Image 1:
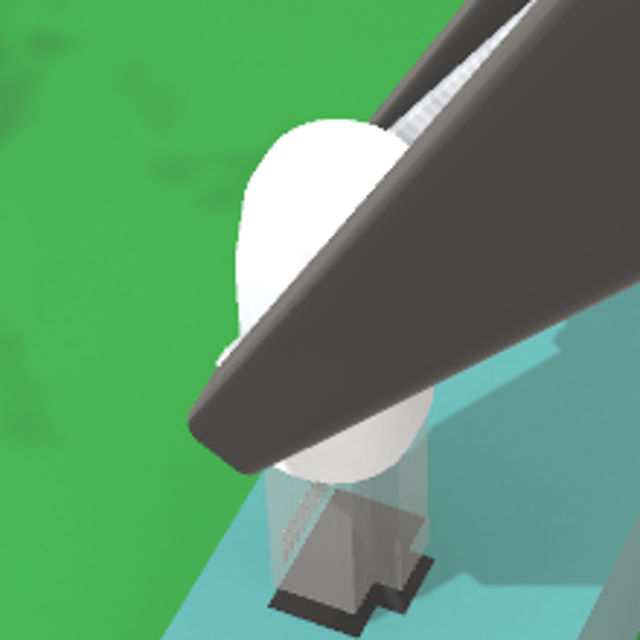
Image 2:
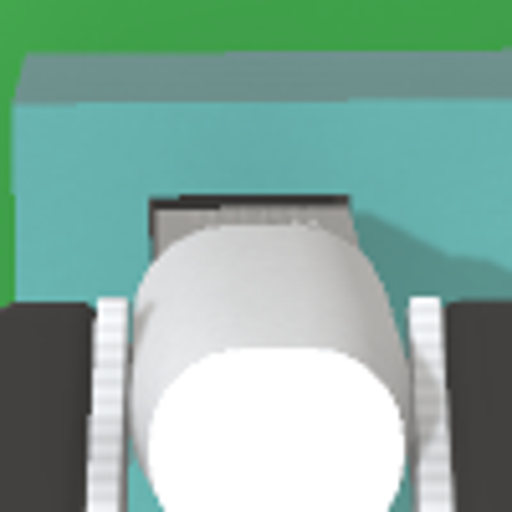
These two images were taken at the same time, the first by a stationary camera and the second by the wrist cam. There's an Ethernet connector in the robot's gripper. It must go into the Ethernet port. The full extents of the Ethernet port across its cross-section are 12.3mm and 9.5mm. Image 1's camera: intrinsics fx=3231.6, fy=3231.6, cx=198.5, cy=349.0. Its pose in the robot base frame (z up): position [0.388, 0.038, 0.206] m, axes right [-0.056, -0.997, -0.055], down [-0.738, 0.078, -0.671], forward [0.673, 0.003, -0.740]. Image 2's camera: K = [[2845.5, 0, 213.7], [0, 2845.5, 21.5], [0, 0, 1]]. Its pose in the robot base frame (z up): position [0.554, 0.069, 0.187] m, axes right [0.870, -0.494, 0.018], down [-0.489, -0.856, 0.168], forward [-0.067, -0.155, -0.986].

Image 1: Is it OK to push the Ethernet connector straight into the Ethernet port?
Yes. It's lined up and straight, so push it straight in.
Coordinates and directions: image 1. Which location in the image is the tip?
(346, 545)
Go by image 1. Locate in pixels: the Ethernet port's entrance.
(347, 562)
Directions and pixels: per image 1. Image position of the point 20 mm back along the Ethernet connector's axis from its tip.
(338, 363)
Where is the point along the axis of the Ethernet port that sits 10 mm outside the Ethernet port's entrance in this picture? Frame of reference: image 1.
(344, 475)
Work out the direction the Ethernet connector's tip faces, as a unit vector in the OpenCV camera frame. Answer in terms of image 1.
[0.06, 0.67, 0.74]
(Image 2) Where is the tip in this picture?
(252, 260)
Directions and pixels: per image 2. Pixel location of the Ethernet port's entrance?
(250, 253)
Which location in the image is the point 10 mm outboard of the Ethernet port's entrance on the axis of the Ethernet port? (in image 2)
(255, 296)
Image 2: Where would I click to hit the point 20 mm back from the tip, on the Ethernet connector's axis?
(263, 350)
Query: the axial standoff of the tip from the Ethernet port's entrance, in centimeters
0.19
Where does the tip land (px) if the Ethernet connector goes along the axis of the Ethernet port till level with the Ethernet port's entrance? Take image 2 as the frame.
(251, 252)
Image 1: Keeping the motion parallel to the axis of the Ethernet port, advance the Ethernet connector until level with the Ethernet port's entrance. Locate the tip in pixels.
(347, 561)
